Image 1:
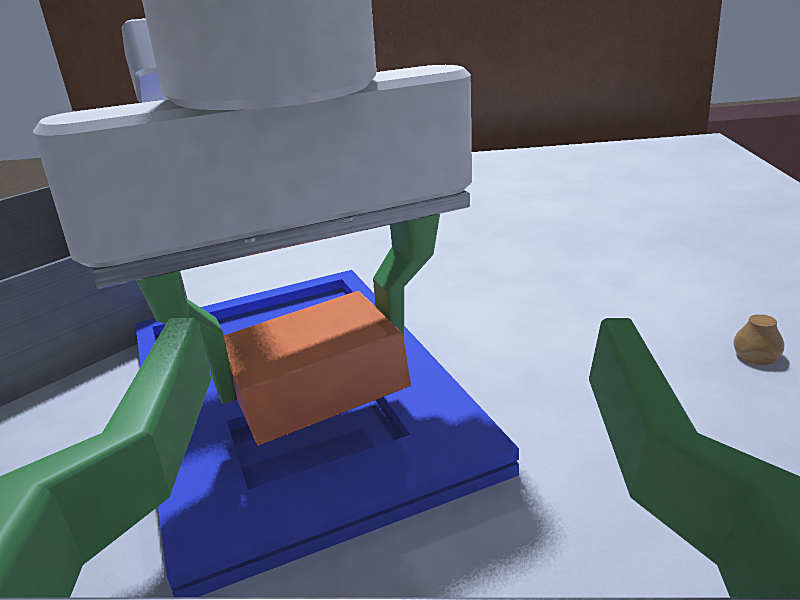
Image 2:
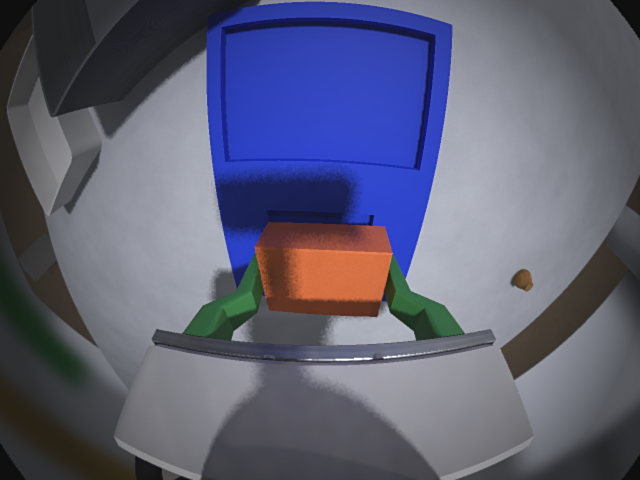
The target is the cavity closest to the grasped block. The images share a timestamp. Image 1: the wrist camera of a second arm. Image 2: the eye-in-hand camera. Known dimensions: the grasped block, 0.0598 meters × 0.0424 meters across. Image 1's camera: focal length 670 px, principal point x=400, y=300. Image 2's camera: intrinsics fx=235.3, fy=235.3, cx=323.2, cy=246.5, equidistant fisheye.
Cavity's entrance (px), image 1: x=315, y=427
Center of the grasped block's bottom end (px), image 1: x=318, y=387
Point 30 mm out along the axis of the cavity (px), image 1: x=303, y=362
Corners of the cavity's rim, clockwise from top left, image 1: x=226, y=420, x=369, y=377, x=410, y=434, x=247, y=489
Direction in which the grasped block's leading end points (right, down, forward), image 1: [0.14, 0.88, 0.46]
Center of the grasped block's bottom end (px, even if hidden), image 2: x=325, y=257
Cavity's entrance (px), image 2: x=318, y=244
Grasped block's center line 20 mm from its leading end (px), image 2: x=322, y=281
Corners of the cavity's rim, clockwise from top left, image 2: x=265, y=210, x=374, y=215, x=363, y=274, x=272, y=270
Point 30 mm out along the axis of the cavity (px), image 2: x=316, y=277
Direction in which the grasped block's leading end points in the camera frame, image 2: [0.08, -0.56, 0.82]
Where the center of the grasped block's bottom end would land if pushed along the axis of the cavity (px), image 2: x=326, y=241
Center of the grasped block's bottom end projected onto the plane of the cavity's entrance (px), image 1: x=324, y=420
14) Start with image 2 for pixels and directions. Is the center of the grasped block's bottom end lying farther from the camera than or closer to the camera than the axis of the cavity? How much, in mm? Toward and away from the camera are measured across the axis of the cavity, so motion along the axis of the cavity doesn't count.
Closer, 2.7 mm
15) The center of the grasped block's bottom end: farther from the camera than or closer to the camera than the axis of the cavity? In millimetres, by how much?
Closer, 2.7 mm
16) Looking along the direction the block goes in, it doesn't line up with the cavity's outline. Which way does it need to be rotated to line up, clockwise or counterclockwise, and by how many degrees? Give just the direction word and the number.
clockwise 2.3
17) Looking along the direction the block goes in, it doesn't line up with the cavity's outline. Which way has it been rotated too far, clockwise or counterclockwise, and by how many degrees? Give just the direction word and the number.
counterclockwise 2.3
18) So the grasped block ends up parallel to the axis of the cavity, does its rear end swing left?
No
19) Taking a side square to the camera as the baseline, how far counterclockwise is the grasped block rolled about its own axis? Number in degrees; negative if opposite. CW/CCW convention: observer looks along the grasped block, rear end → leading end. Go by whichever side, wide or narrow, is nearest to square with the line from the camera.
+5.1
